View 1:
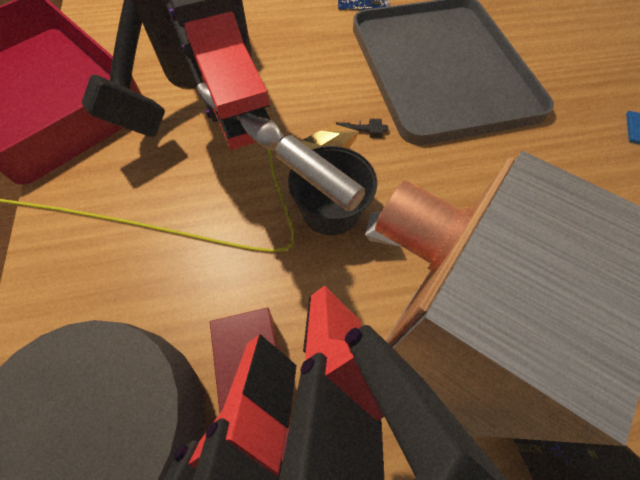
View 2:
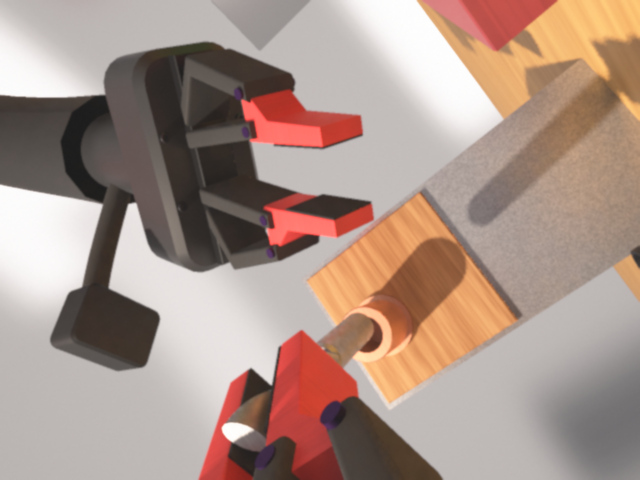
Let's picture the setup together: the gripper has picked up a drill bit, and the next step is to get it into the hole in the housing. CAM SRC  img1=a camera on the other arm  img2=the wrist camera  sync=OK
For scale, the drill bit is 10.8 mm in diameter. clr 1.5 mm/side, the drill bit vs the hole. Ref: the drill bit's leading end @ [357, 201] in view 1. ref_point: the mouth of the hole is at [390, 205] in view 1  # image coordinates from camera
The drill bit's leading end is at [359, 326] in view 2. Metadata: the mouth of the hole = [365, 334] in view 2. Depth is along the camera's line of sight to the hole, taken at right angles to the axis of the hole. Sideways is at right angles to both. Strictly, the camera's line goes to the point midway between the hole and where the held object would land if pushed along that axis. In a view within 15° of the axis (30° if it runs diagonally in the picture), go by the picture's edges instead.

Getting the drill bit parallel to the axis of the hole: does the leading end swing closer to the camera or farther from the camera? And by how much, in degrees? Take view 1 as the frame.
2° farther

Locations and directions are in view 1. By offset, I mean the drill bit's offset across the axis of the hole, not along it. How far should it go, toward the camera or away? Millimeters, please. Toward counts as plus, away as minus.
+1.9 mm

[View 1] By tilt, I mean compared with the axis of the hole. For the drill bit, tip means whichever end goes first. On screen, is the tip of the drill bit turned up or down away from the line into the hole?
down

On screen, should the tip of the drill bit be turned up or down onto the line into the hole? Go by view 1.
up

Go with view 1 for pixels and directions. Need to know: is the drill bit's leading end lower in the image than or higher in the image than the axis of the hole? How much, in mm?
4.6 mm lower

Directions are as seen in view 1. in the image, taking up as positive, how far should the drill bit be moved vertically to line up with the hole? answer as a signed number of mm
+4.6 mm
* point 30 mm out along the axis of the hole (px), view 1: [322, 166]
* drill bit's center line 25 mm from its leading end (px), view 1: [308, 164]
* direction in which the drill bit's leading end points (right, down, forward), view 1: [0.74, 0.61, -0.28]
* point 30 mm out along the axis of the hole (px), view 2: [336, 349]
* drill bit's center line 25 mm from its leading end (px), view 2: [337, 347]
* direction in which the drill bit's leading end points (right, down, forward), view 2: [0.33, -0.11, 0.94]
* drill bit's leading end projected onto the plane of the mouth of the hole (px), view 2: [369, 322]
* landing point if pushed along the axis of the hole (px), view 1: [384, 216]

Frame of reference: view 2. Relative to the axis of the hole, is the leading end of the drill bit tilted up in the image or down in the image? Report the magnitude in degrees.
7° up

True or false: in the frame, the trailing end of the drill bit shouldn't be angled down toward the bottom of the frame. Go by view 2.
True
